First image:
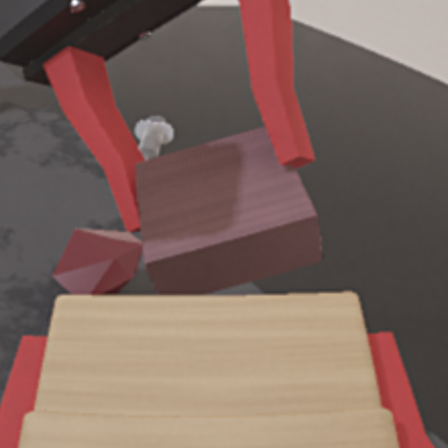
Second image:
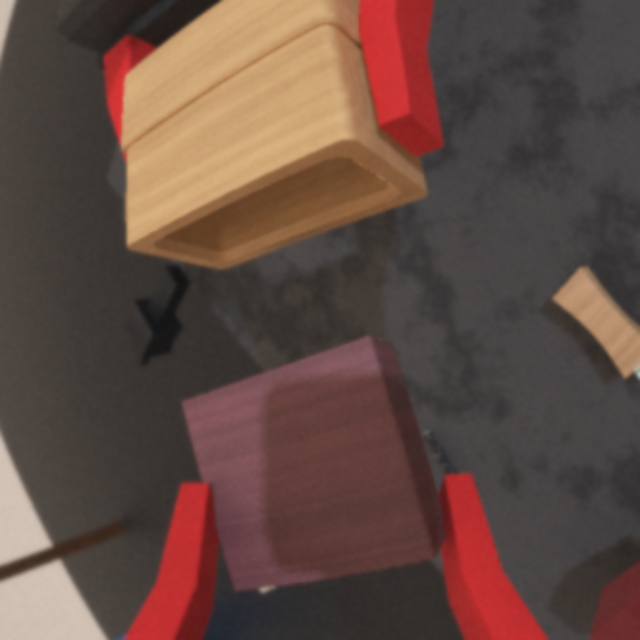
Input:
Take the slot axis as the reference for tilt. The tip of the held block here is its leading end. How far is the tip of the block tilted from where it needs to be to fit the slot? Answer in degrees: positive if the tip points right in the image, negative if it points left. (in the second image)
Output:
-9°
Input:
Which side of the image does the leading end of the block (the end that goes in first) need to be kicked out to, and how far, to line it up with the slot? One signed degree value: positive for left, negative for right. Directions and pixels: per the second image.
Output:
-9°
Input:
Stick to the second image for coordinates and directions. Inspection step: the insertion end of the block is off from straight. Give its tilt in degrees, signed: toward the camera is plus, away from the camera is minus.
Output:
-3°
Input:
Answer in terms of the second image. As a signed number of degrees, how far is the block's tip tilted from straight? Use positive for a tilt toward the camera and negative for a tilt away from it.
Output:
-3°
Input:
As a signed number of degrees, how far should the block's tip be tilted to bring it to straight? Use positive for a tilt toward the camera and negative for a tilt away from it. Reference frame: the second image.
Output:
+3°
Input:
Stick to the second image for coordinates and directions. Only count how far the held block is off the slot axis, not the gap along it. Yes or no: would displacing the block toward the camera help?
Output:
Yes
